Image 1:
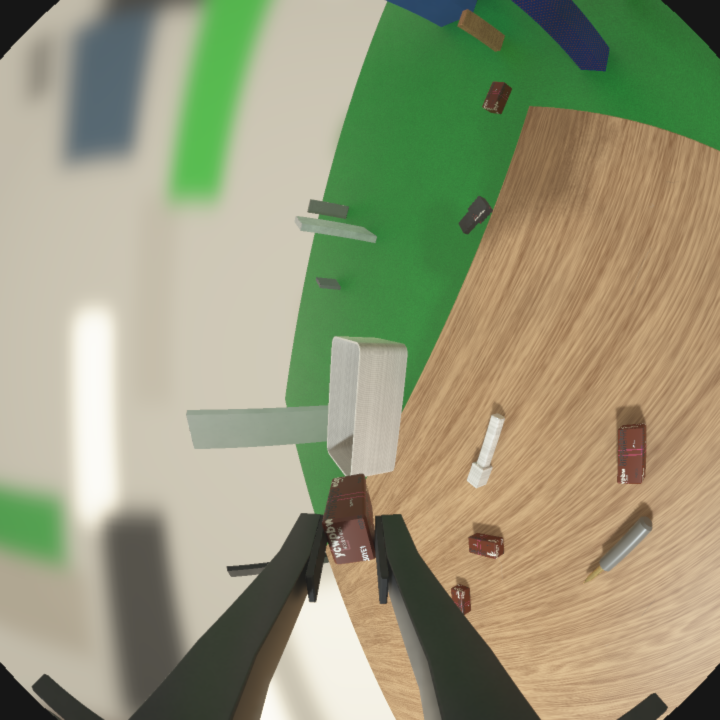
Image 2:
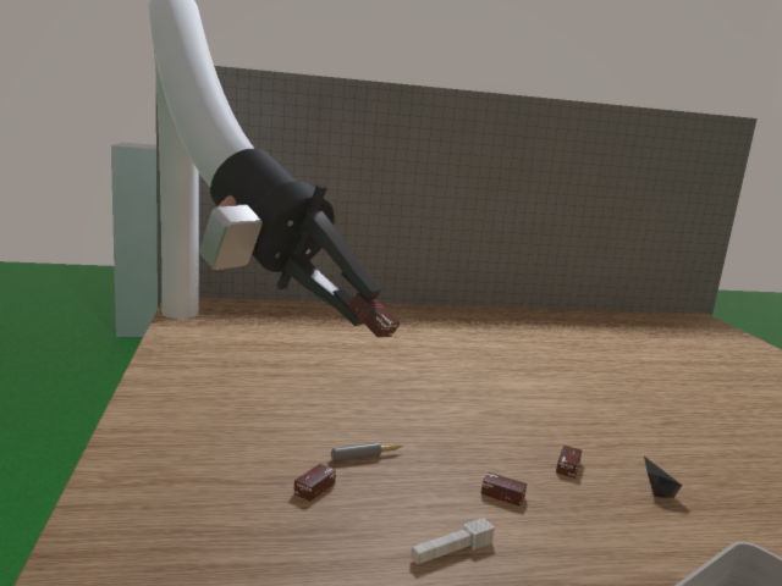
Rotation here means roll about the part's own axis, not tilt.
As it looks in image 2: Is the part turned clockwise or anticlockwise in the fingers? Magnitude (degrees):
Clockwise, 11.9°
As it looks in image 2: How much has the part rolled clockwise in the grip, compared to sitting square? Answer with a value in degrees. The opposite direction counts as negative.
11.9
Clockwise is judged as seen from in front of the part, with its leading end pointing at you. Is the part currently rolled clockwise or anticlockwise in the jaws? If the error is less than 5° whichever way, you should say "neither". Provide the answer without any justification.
Clockwise
